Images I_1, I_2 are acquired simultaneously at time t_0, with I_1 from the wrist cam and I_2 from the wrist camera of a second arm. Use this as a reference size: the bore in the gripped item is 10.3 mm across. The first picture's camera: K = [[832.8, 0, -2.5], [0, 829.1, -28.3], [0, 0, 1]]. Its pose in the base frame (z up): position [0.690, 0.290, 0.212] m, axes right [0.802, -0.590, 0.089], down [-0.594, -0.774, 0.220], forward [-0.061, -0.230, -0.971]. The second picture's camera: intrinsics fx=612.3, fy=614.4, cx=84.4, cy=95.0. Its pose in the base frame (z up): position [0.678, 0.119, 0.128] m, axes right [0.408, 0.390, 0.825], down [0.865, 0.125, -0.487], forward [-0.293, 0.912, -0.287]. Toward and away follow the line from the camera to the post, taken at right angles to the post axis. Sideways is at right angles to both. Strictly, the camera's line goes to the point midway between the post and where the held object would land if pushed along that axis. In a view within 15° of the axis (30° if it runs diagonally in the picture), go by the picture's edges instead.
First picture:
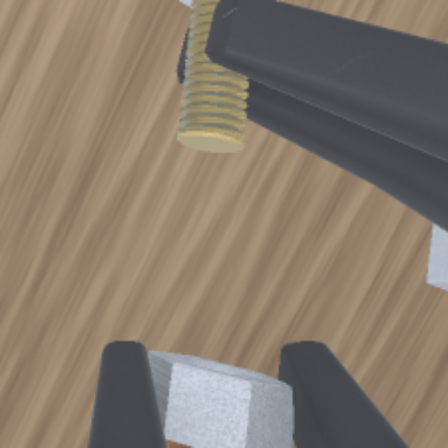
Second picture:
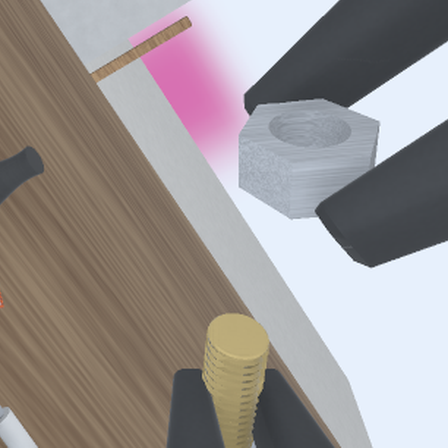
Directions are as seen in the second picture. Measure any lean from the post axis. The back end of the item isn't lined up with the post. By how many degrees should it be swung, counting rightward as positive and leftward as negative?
+5°
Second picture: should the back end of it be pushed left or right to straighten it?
right
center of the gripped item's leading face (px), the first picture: (220, 367)
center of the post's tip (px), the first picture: (210, 144)
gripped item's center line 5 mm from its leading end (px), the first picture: (215, 410)
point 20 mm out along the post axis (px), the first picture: (196, 285)
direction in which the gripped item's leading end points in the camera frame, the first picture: [0.20, -0.93, 0.30]
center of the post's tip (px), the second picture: (238, 334)
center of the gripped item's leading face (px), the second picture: (305, 182)
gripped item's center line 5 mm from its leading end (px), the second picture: (307, 151)
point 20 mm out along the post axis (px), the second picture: (252, 232)
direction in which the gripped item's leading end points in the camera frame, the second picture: [0.10, 0.90, 0.42]
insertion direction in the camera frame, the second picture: [0.00, 0.91, 0.42]
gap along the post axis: 29.7 mm
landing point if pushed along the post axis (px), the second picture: (277, 343)
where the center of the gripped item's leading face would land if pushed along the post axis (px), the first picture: (238, 140)
